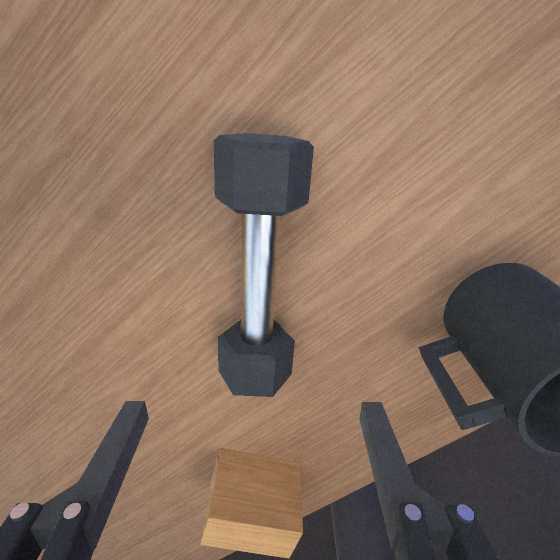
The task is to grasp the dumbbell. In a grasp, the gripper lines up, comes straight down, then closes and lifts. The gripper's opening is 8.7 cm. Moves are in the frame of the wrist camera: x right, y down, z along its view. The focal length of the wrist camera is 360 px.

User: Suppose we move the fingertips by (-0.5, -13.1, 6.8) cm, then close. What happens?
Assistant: It swings in the fingers, since they grip too far from its center of mass.

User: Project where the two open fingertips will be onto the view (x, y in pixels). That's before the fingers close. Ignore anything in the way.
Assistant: (181, 149) and (327, 150)
